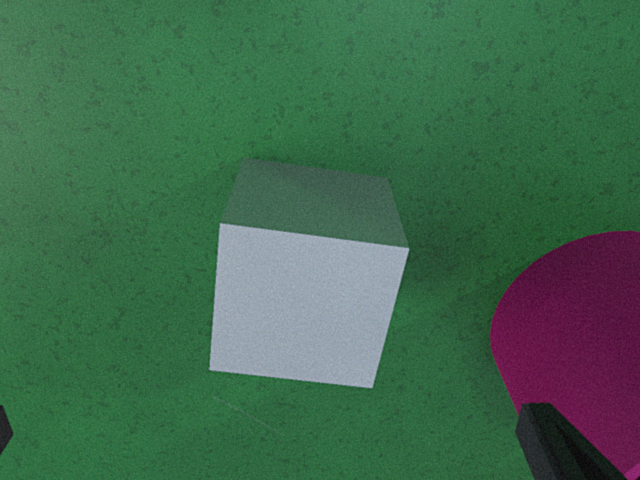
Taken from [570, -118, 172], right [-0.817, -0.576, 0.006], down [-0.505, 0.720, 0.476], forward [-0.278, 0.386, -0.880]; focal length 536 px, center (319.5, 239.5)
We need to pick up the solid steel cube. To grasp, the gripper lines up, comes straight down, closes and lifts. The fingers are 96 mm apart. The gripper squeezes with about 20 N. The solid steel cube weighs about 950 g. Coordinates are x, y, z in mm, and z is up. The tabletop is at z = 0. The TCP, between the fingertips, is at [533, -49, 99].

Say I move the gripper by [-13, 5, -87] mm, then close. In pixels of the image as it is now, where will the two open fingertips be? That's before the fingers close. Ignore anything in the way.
[169, 248] and [450, 248]

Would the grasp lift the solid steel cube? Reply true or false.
true
